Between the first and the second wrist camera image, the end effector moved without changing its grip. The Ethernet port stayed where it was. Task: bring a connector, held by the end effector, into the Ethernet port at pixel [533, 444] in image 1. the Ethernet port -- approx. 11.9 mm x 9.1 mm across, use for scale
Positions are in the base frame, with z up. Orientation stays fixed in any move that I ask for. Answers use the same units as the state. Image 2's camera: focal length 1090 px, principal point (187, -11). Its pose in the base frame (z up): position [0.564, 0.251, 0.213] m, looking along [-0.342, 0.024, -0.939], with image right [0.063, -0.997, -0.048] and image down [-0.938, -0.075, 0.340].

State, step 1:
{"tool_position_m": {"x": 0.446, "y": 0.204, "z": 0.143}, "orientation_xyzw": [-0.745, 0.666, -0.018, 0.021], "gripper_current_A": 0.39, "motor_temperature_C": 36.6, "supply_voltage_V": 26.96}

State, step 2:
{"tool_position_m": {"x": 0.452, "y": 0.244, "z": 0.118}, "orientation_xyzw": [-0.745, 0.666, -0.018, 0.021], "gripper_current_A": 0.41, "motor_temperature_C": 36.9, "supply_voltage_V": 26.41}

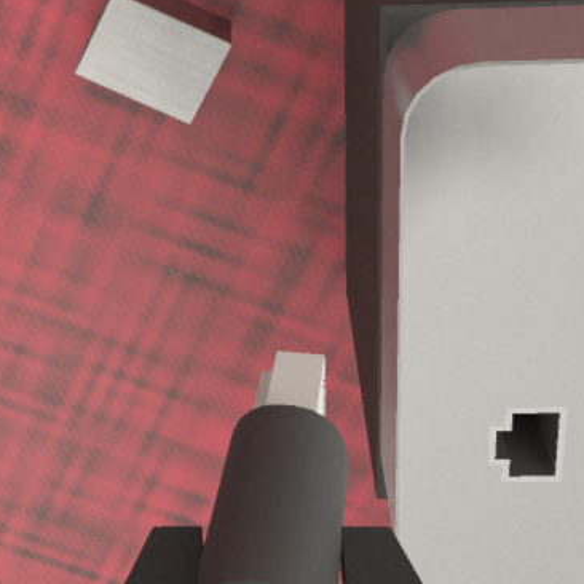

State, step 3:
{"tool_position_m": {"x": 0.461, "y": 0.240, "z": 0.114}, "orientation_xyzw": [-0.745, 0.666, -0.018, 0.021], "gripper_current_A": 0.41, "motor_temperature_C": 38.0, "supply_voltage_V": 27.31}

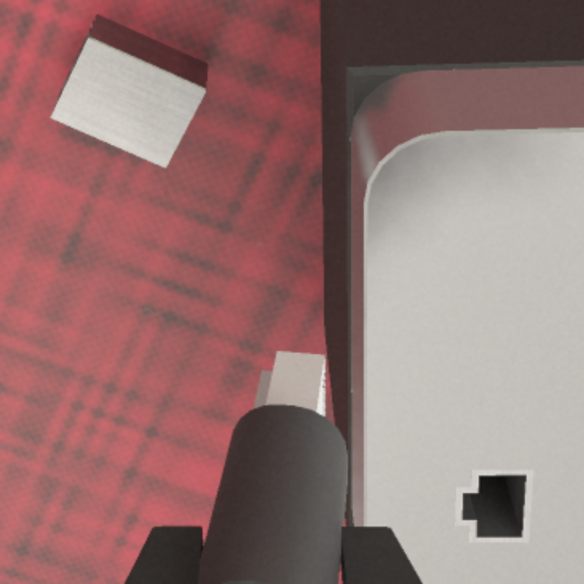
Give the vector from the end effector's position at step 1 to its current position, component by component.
{"x": 0.015, "y": 0.036, "z": -0.029}
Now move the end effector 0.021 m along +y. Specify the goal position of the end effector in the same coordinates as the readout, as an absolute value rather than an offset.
{"x": 0.461, "y": 0.261, "z": 0.114}
